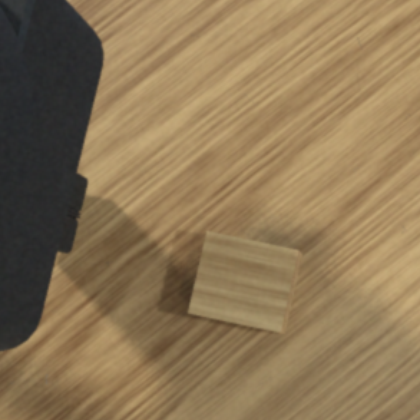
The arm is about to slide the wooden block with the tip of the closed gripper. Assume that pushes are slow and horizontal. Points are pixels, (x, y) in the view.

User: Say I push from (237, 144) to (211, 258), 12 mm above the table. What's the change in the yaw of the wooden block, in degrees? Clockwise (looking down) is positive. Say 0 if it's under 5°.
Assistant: -41
